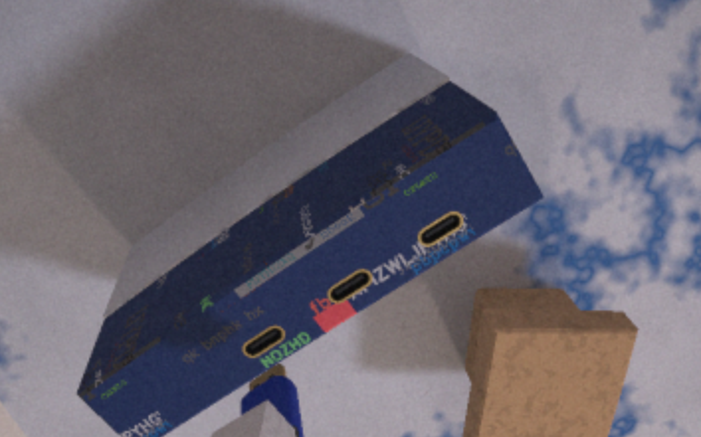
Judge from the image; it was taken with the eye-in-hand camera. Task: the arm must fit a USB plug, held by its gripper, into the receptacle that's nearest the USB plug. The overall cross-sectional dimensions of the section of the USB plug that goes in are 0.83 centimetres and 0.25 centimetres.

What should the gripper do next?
Move the USB plug 0.5 mm to the left and 1.6 mm nearer to the camera. Then guide it straight in.
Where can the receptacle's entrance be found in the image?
[263, 341]
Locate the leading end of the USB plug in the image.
[267, 376]
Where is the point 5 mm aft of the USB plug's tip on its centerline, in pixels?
[268, 390]
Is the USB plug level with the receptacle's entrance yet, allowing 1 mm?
no
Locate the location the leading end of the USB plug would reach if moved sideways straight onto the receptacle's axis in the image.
[264, 370]
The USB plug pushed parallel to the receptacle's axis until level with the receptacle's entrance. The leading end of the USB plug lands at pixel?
[266, 348]
